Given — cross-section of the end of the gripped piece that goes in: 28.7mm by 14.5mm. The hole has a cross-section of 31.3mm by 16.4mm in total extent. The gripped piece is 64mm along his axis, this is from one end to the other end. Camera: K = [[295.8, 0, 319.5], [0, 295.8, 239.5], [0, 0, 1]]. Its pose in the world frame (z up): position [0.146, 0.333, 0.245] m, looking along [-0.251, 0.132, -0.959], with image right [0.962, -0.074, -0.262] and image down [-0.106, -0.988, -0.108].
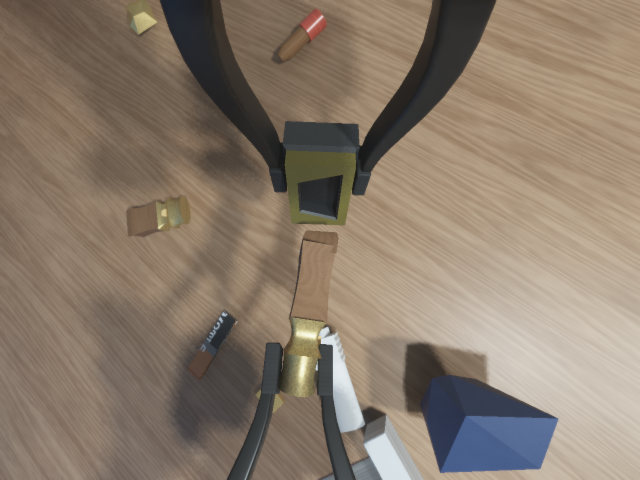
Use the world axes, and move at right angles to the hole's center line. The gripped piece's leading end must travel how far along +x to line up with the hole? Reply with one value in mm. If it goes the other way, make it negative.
3.6
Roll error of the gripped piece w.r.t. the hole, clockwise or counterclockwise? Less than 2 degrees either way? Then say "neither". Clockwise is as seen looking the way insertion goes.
Clockwise
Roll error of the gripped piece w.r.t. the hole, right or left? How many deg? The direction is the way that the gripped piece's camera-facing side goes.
Right, 7 degrees
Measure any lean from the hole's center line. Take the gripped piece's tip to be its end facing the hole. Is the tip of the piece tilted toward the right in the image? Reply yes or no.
yes
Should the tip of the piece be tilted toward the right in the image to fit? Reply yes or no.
no
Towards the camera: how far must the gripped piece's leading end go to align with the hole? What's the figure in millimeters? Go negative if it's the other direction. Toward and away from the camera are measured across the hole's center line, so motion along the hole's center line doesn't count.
12.9
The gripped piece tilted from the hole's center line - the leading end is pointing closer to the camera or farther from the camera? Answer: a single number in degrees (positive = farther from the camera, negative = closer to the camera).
-11
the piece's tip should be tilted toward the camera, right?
no
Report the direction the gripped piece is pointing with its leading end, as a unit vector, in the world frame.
[0.16, 0.96, -0.22]
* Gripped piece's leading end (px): (318, 238)
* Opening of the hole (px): (319, 199)
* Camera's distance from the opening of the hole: 13.3 cm
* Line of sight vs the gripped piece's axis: 73 degrees
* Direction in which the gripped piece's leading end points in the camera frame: [0.14, -0.95, 0.29]
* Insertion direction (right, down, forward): [0.03, -0.88, 0.48]
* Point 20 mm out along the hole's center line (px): (317, 238)
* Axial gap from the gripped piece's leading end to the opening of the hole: 12.7 mm
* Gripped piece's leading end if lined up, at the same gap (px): (318, 223)
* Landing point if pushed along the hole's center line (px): (319, 215)
